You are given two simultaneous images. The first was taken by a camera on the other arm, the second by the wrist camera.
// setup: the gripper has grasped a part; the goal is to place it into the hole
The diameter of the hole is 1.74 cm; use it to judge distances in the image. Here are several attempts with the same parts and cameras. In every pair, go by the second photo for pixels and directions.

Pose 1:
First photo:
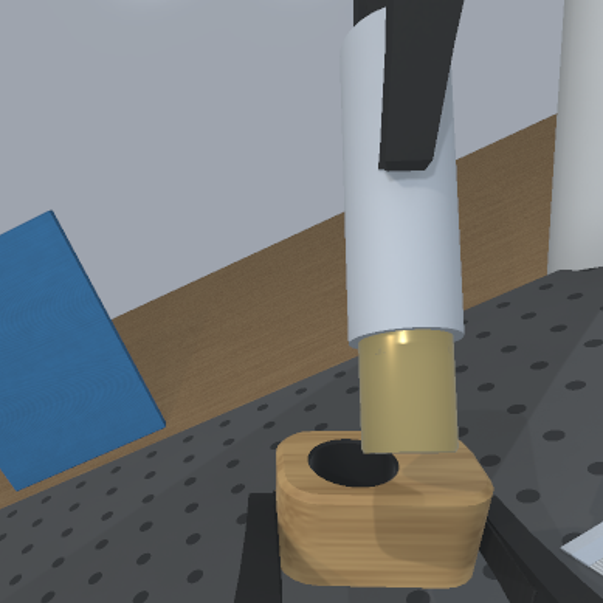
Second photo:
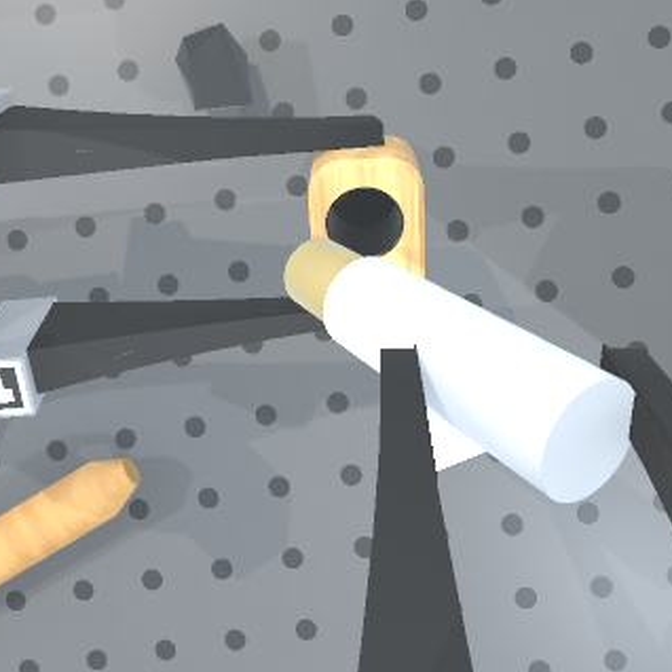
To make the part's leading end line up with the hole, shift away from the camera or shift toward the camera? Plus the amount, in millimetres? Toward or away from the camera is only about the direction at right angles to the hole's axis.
8.3 mm toward
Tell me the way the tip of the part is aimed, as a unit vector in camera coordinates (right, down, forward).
[-0.49, -0.29, 0.82]

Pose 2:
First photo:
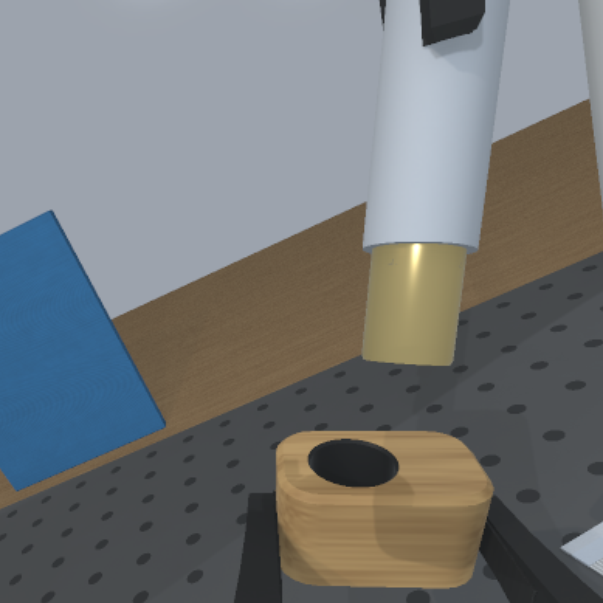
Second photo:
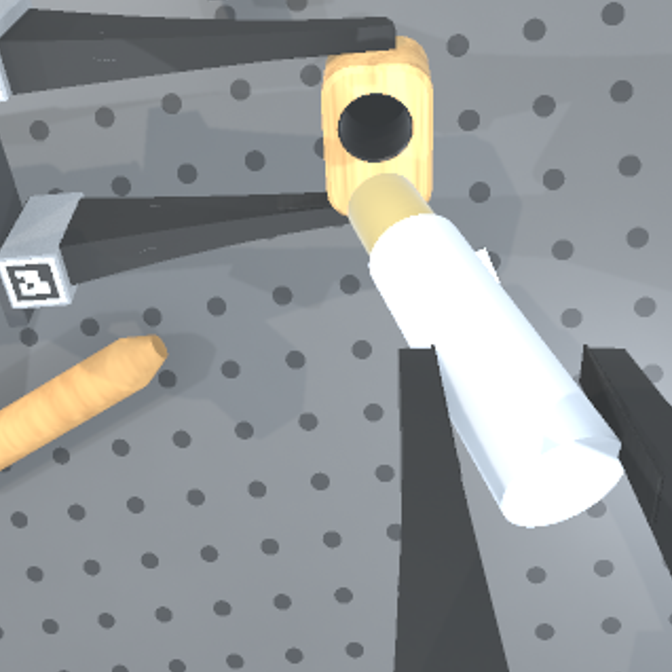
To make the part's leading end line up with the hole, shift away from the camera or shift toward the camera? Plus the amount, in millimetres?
8.4 mm toward
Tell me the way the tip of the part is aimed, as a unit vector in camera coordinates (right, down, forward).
[-0.25, -0.57, 0.78]
